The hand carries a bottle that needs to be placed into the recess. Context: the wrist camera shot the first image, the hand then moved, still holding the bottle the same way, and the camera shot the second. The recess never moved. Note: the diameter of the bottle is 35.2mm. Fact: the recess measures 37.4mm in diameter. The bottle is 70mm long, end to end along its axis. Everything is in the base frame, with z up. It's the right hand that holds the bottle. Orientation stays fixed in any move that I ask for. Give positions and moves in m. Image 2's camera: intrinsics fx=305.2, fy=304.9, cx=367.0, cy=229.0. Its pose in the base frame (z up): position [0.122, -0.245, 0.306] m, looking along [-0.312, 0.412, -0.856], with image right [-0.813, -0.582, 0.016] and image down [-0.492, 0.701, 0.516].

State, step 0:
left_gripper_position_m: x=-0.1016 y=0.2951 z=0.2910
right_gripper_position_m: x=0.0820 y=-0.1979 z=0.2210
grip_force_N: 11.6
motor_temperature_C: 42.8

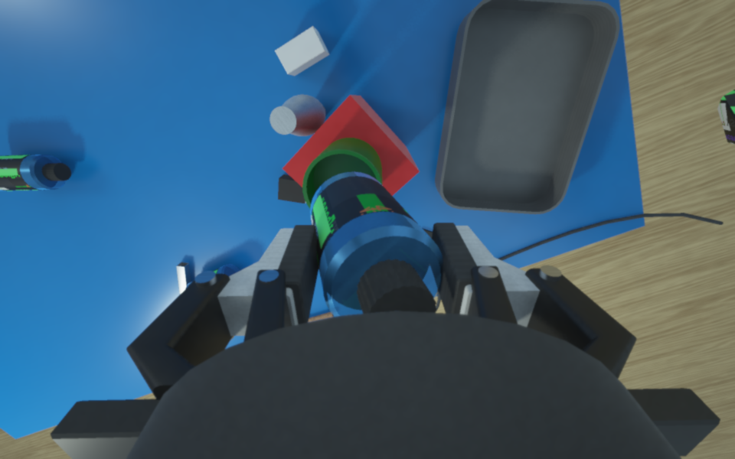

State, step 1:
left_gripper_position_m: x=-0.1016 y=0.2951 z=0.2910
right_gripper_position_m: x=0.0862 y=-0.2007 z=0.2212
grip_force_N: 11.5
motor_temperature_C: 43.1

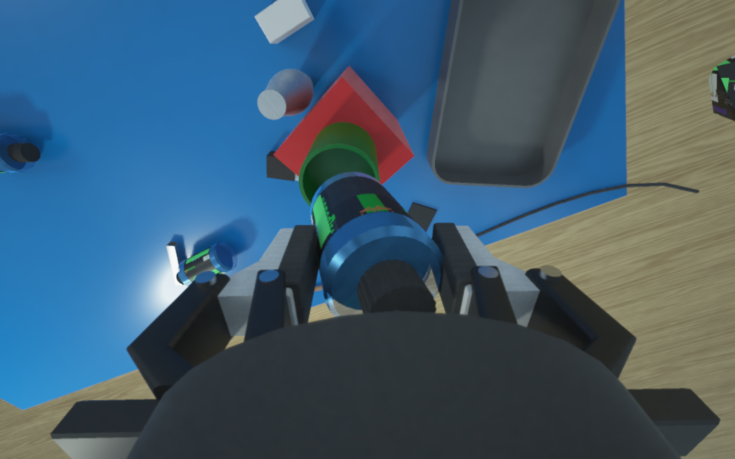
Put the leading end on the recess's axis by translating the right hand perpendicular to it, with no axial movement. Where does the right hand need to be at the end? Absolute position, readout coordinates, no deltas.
x=0.0922 y=-0.1981 z=0.2212
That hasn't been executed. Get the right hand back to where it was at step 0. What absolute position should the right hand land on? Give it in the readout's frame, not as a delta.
x=0.0820 y=-0.1979 z=0.2210
